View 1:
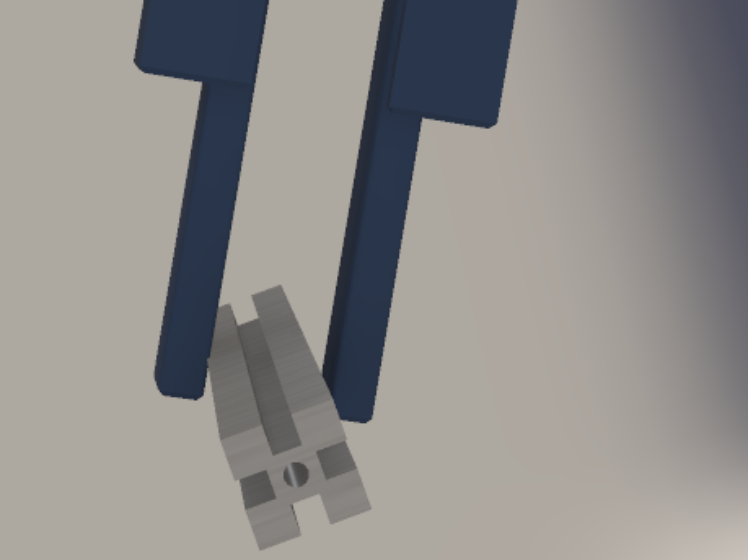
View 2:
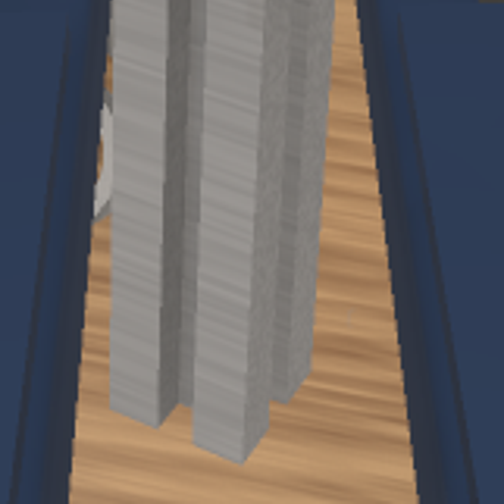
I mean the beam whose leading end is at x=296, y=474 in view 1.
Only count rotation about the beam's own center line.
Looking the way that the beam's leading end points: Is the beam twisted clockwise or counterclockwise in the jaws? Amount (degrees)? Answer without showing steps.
clockwise, 28.9°
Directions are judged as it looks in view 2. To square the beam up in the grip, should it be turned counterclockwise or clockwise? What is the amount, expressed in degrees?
counterclockwise, 28.9°
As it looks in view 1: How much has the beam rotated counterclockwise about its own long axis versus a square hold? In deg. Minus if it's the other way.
28.9
